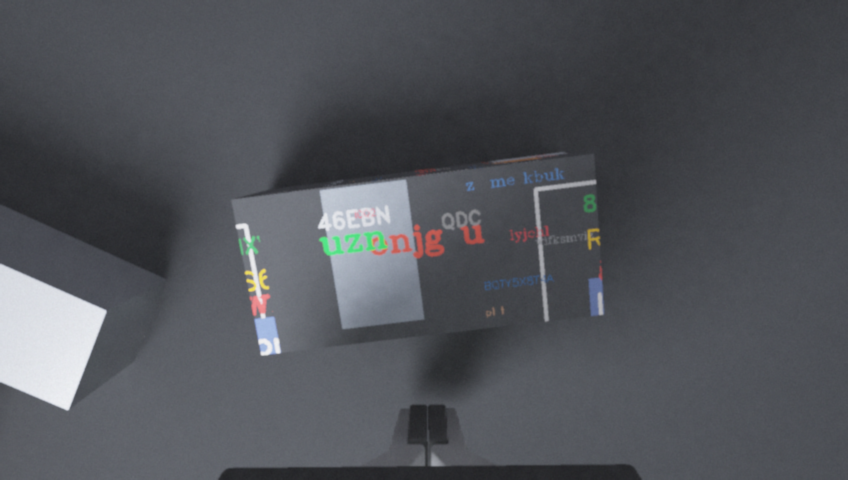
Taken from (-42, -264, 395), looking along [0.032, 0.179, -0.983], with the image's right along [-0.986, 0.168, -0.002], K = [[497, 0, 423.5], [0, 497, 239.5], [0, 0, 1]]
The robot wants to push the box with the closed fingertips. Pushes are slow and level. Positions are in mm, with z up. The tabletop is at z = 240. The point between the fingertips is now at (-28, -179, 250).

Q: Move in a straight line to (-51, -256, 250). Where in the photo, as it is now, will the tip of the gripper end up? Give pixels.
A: (459, 173)

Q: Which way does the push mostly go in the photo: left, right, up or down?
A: up

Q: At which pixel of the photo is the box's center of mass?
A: (421, 246)

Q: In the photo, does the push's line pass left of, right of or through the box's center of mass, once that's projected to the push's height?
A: Right of it

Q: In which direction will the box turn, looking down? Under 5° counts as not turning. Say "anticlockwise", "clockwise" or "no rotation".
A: anticlockwise
